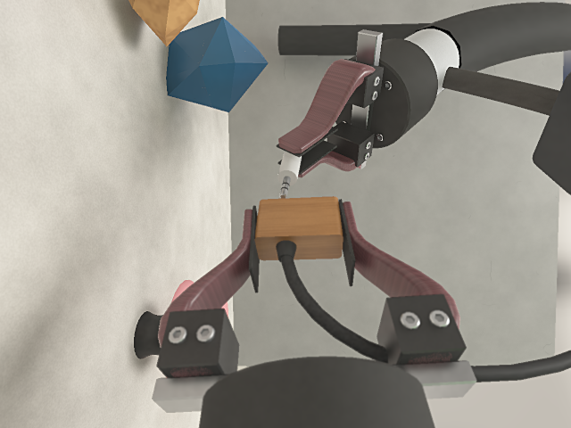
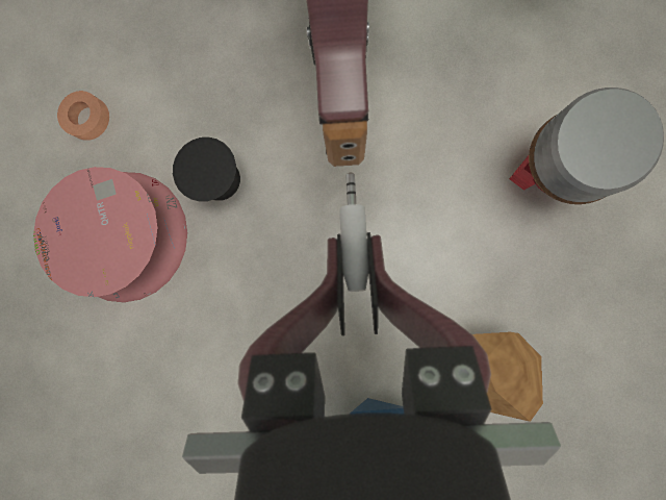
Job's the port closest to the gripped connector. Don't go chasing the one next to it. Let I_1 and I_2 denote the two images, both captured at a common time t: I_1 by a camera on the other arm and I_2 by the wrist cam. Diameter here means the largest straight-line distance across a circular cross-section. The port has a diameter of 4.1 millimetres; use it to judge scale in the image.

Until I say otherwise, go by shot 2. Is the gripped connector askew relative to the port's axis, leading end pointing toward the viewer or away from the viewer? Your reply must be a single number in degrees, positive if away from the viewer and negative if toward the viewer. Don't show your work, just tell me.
7
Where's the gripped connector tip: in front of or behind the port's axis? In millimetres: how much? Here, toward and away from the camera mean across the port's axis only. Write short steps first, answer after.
Shot 2: leading end at (350, 173), port at (348, 157)
Shot 1: leading end at (282, 197), port at (287, 205)
Let g be the gap along the axis, d the offset away from shot 2's camera, and s the offset to the right in shot 2
s ≈ 0.3 mm
In shot 2 it looks 6.0 mm out along the axis: 0.95 g + 0.31 d = 6.0
In shot 1 it looks -2.4 mm across the axis (right is positive): -1.0 d - 0.09 s = -2.4
Solving: g = 5.5 mm, d = 2.4 mm
Answer: behind, 2.4 mm
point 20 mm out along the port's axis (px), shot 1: (288, 177)
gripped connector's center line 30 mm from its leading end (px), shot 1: (291, 159)
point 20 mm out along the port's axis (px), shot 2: (351, 209)
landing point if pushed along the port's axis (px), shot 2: (349, 159)
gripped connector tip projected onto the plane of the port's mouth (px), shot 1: (282, 205)
